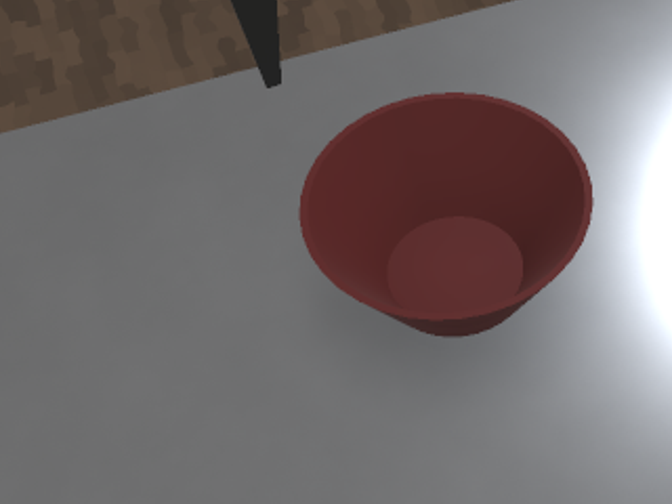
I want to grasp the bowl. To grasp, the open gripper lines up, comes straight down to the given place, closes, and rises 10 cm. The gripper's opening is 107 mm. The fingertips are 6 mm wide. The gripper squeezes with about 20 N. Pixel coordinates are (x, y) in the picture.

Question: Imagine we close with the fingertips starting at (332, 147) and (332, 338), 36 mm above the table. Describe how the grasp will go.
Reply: It slips out as the fingers close.
